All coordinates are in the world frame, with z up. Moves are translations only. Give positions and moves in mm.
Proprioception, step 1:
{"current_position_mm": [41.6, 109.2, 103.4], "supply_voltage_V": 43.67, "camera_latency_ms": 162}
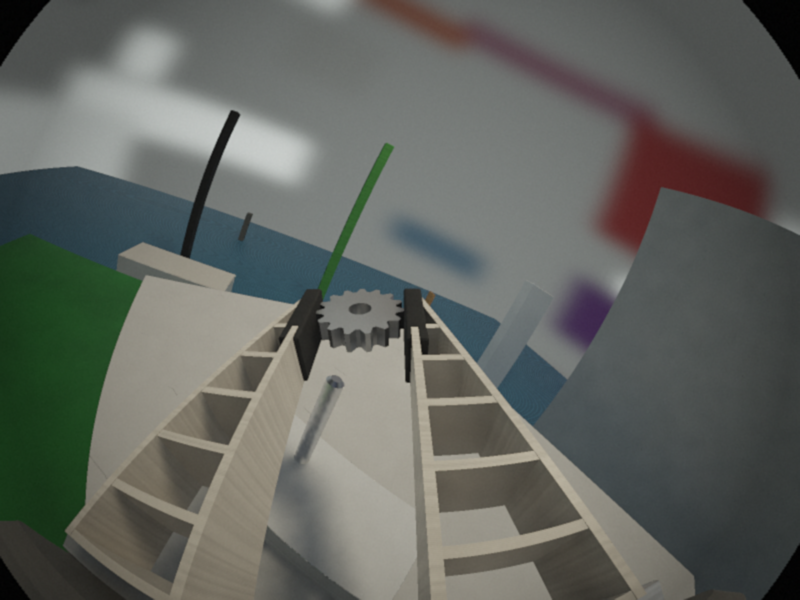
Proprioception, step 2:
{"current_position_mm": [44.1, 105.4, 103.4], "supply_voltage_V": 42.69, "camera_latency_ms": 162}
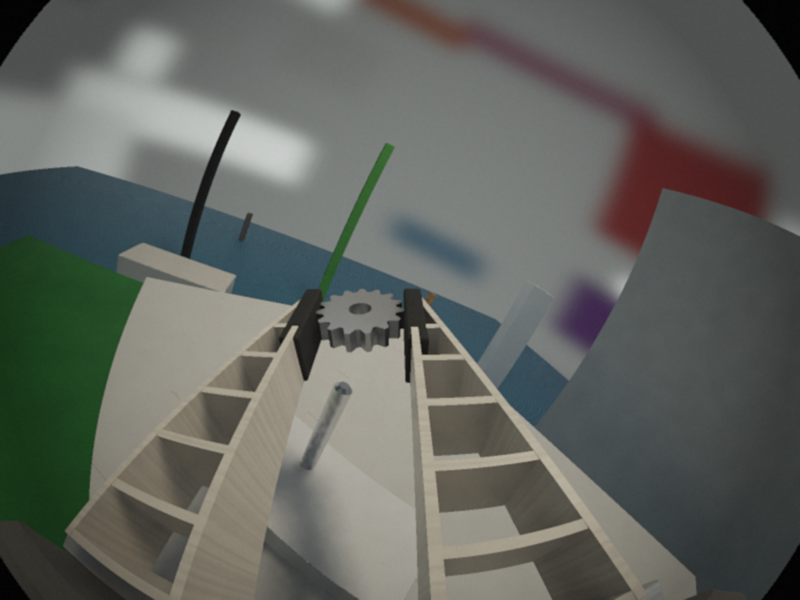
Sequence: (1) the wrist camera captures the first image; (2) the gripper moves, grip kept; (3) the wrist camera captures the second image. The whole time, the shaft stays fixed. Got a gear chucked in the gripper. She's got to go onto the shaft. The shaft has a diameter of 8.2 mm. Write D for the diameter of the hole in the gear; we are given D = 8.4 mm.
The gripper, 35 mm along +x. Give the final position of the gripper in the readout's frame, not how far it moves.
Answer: [79.1, 105.4, 103.4]

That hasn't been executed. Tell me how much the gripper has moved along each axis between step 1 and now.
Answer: [2.5, -3.8, 0.0]

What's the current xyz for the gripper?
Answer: [44.1, 105.4, 103.4]
